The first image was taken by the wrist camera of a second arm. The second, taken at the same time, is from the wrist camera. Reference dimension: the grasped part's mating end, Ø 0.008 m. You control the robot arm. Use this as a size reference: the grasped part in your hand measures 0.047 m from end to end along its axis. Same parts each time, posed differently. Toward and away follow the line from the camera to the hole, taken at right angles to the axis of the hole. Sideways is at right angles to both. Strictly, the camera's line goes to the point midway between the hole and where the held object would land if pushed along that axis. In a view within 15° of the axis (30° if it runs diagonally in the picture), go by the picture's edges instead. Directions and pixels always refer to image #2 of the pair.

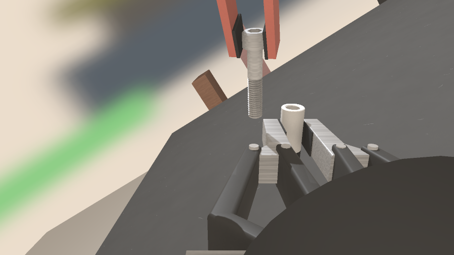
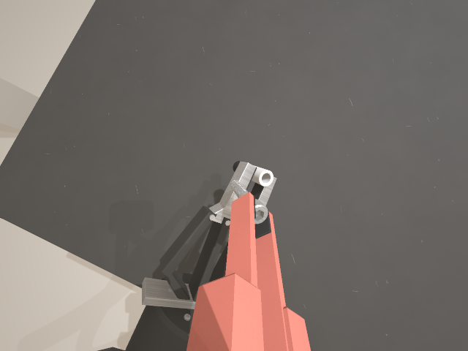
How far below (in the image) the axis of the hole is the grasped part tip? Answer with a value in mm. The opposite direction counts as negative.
15.7

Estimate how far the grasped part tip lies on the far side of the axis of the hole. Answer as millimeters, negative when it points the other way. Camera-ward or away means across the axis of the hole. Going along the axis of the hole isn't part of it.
-24.5

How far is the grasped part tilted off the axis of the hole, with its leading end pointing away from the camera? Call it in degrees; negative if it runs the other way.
3
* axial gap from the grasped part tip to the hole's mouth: 0.7 mm

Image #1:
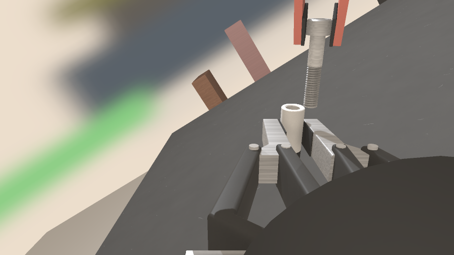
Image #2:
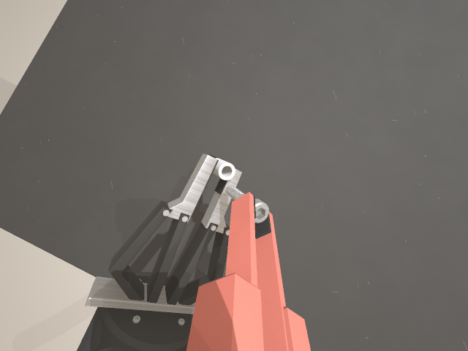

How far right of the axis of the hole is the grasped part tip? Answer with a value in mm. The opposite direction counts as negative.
0.5

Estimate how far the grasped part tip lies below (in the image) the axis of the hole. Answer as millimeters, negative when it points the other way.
13.5

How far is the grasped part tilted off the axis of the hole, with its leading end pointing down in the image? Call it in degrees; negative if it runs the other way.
0
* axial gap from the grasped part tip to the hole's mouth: 4.6 mm

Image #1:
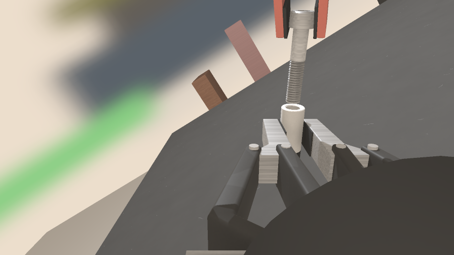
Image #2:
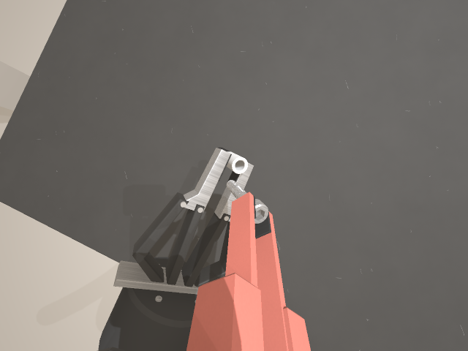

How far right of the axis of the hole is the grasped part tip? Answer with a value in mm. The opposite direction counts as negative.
-11.3

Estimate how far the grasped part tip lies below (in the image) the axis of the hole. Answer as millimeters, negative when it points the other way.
11.8

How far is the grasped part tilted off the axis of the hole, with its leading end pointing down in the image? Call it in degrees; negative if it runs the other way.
-3
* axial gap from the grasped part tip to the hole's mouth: 8.8 mm

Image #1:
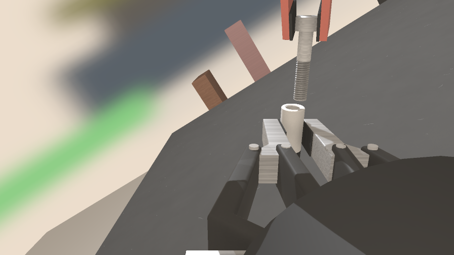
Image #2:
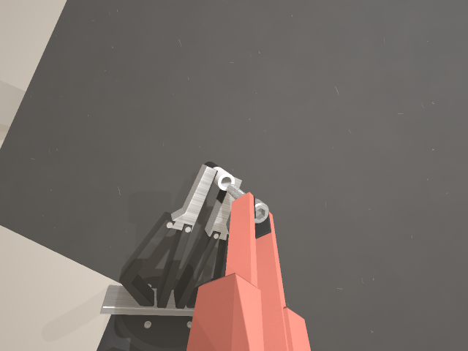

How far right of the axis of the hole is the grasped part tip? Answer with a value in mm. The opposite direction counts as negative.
1.7

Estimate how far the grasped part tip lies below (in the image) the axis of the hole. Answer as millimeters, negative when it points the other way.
3.5

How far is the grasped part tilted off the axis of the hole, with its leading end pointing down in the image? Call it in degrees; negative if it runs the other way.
0
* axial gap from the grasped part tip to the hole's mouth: 5.8 mm

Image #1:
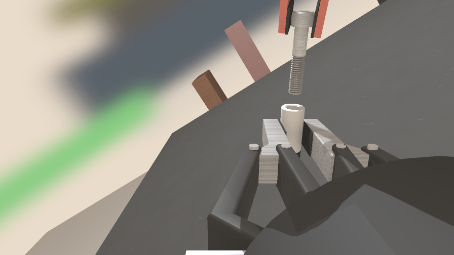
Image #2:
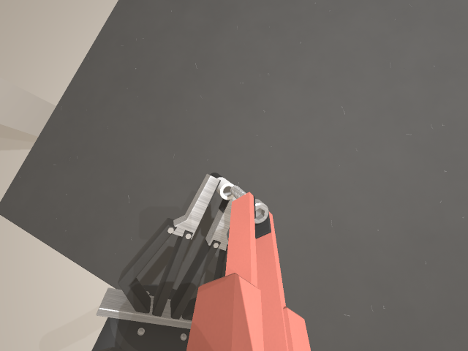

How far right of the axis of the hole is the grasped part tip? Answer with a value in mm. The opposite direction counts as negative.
3.1

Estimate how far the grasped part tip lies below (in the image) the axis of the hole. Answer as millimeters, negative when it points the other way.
-3.2

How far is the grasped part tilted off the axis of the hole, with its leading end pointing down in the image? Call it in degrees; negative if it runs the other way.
-2
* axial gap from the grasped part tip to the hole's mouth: 7.9 mm
